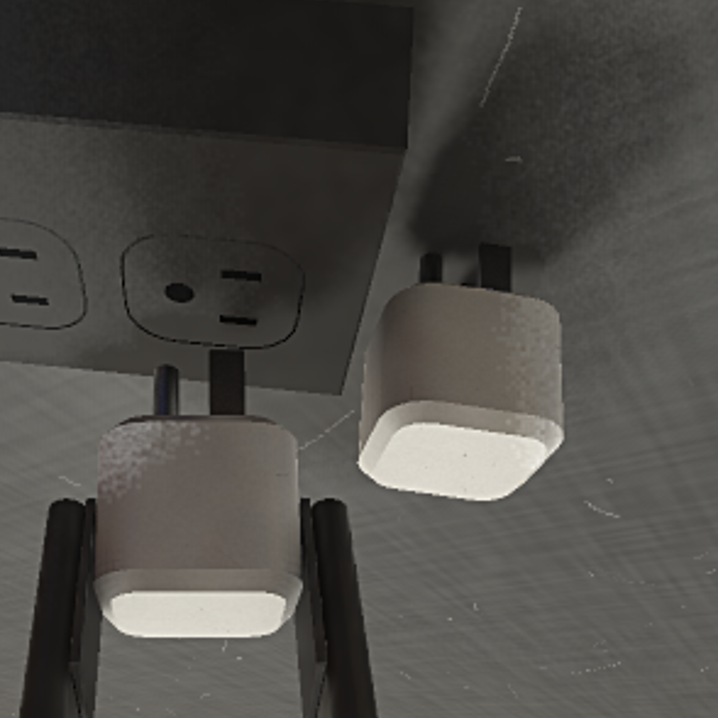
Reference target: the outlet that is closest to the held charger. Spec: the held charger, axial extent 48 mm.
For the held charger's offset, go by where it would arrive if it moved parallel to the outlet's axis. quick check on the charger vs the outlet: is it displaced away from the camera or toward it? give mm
away from the camera, 9.4 mm
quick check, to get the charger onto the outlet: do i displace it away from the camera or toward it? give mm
toward the camera, 9.4 mm
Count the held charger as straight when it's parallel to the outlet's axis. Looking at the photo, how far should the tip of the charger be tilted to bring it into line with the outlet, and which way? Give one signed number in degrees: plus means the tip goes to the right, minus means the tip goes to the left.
7.1°
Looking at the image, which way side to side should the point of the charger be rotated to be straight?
Right
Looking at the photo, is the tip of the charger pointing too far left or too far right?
It's pointing too far left.
